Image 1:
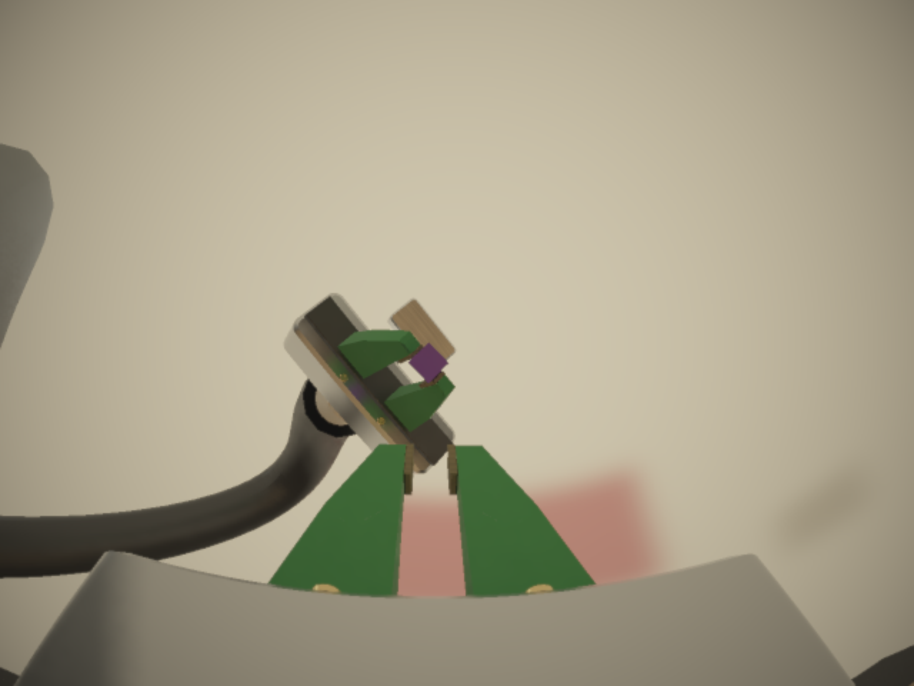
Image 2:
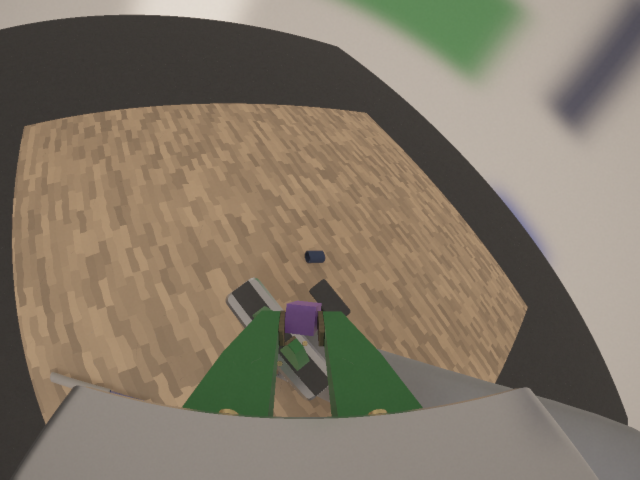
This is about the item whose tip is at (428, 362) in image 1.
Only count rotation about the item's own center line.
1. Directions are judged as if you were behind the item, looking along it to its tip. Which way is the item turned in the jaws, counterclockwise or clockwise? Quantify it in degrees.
clockwise, 5.1°
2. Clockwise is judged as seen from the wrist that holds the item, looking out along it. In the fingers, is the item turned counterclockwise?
no
